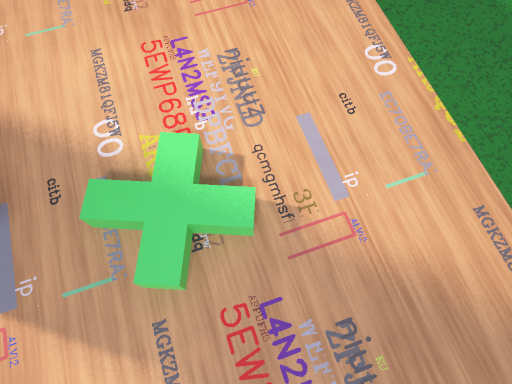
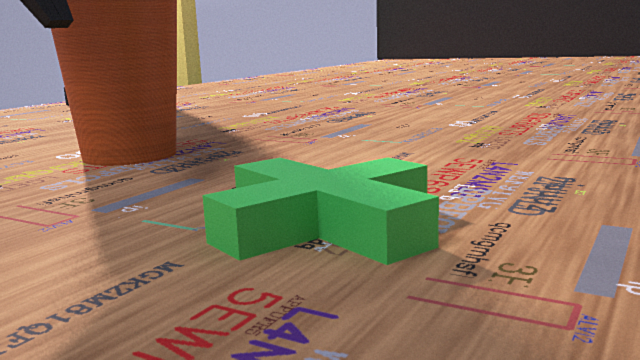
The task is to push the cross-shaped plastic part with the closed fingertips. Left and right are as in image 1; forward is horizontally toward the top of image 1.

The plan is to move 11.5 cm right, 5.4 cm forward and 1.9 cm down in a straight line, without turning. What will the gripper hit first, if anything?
Nothing
